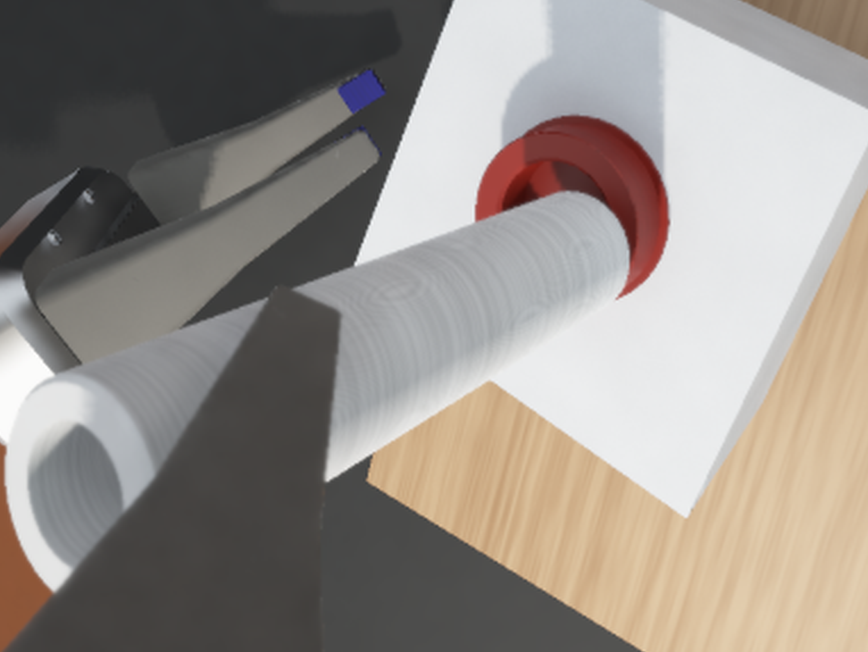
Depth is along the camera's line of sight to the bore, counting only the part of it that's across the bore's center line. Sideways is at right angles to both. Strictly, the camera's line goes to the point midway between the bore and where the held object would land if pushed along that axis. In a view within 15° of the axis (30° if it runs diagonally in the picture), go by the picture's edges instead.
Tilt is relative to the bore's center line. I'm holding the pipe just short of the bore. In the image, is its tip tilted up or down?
Down
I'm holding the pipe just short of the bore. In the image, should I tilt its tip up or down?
Up
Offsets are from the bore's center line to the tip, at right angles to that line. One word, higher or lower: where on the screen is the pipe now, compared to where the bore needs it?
lower
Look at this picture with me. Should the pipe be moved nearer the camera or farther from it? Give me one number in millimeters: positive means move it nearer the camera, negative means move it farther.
-3.8 mm
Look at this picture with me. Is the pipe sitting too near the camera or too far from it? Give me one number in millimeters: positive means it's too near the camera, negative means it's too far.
+3.8 mm
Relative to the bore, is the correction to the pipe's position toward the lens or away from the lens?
Away from the lens
